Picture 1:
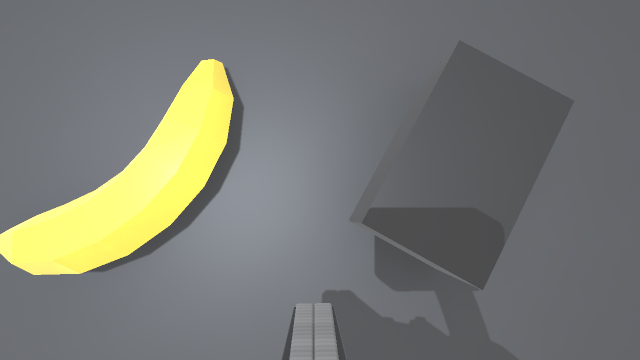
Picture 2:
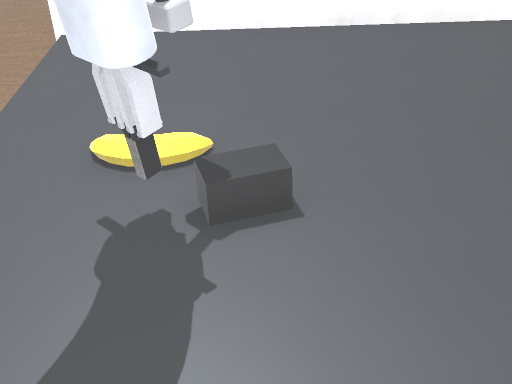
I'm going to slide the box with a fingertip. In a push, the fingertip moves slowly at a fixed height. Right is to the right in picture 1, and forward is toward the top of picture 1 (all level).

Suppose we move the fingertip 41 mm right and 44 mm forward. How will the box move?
It slides along with almost no turn.

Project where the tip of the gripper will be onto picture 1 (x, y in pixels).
(420, 211)
